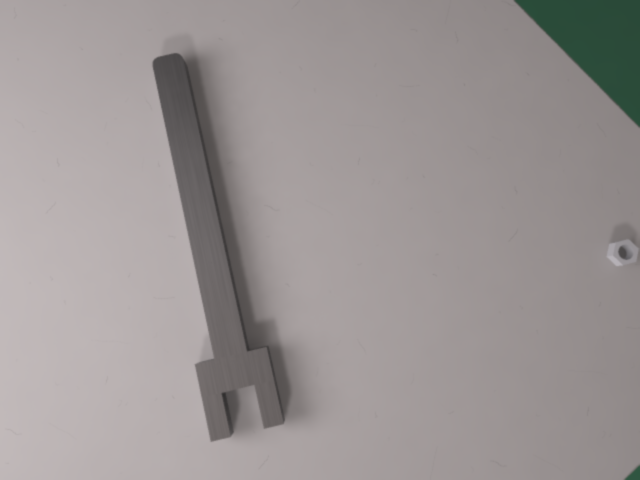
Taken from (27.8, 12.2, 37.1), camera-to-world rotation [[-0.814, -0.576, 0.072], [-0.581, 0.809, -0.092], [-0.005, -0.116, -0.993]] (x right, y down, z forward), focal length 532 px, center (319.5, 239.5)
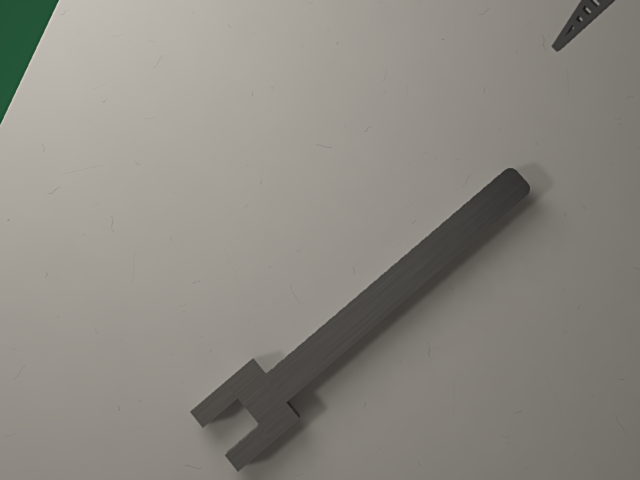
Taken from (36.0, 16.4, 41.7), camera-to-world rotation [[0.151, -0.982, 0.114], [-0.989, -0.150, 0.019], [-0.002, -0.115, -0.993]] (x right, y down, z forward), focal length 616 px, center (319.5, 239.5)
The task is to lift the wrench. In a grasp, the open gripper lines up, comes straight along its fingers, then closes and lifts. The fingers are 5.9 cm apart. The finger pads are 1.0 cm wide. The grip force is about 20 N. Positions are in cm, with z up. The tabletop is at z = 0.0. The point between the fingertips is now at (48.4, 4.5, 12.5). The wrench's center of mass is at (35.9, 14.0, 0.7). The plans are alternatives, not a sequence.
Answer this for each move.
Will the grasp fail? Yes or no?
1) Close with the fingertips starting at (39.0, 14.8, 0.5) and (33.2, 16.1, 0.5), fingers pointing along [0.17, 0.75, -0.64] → Yes
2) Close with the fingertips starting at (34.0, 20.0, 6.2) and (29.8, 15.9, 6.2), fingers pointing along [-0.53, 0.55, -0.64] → Yes
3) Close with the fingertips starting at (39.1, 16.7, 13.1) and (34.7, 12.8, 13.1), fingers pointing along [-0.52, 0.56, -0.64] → Yes
